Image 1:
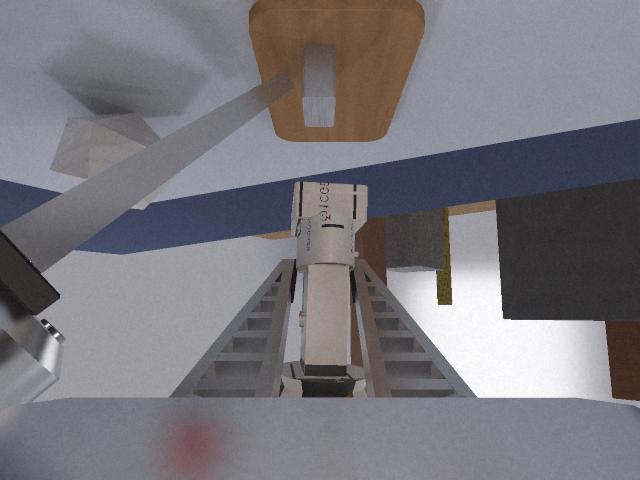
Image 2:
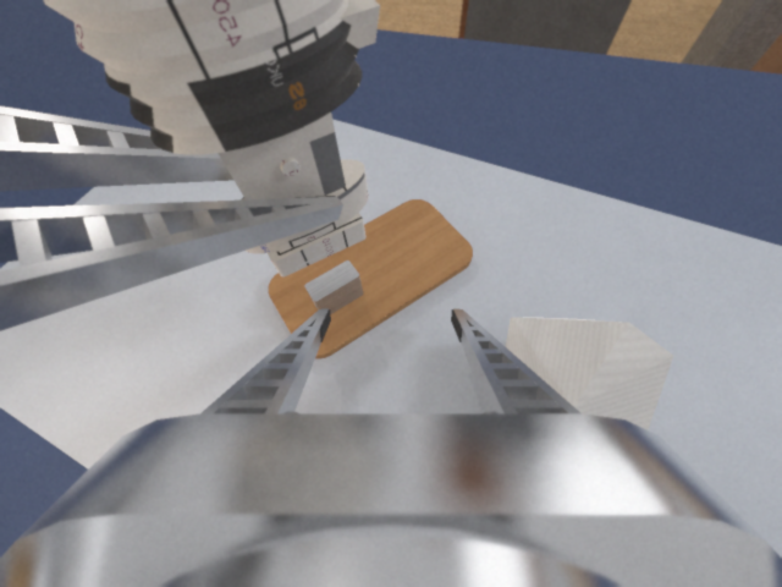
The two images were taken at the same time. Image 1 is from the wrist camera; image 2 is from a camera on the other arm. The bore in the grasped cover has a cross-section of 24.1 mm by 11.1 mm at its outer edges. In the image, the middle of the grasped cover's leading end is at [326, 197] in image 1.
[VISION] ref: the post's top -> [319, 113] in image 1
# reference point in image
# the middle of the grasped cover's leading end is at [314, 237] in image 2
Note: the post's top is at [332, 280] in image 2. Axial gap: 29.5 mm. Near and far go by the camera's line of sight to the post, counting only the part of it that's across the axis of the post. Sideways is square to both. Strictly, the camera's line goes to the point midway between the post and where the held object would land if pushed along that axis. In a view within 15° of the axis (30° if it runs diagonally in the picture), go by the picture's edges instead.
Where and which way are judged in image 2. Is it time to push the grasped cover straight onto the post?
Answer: No. Turn the grasped cover 5 degrees counterclockwise, as seen from its tail end. Shift the grasped cover 2 mm to the near side. Then slide it straight on.
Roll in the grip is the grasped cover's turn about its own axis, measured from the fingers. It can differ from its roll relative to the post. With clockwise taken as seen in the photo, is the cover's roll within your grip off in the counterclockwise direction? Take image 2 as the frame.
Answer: No
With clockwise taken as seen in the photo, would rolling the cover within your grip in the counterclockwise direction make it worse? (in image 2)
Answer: No
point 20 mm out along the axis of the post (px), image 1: [319, 169]
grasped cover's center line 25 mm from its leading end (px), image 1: [323, 272]
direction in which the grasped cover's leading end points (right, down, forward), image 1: [0.03, -0.99, 0.16]
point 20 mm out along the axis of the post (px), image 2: [322, 255]
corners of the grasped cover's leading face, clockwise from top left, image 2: [261, 235], [342, 200], [367, 238], [281, 278]
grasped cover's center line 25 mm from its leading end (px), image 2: [296, 190]
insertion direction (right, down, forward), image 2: [0.04, 0.47, 0.88]
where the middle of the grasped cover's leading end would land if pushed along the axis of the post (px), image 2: [329, 276]
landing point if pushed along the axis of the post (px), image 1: [326, 113]
